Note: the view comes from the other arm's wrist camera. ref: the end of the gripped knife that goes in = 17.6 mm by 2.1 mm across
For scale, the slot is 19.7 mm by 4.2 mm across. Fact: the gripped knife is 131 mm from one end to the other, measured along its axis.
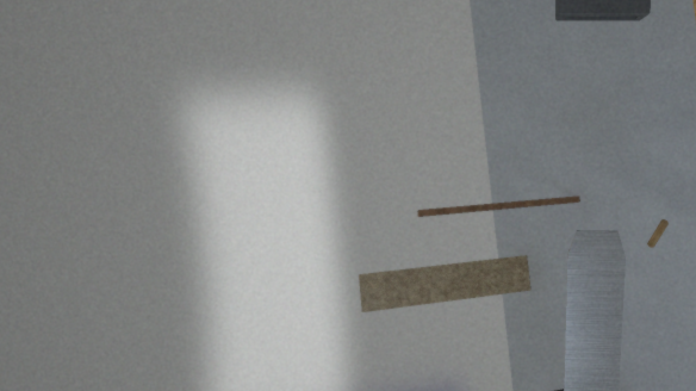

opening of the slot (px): (601, 17)
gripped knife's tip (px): (597, 231)
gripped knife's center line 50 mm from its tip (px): (591, 379)
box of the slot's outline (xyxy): [564, 16, 639, 19]
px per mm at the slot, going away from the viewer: 0.7
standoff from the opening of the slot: 60.6 mm
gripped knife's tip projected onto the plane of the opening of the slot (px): (605, 18)
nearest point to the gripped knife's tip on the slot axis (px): (593, 232)
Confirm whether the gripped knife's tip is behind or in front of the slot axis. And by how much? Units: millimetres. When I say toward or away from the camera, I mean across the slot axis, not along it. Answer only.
behind, 1.7 mm
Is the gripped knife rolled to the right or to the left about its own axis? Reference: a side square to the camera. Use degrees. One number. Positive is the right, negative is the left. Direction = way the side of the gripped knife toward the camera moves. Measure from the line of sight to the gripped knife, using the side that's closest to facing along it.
7.1
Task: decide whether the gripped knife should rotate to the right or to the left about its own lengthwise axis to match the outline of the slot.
right
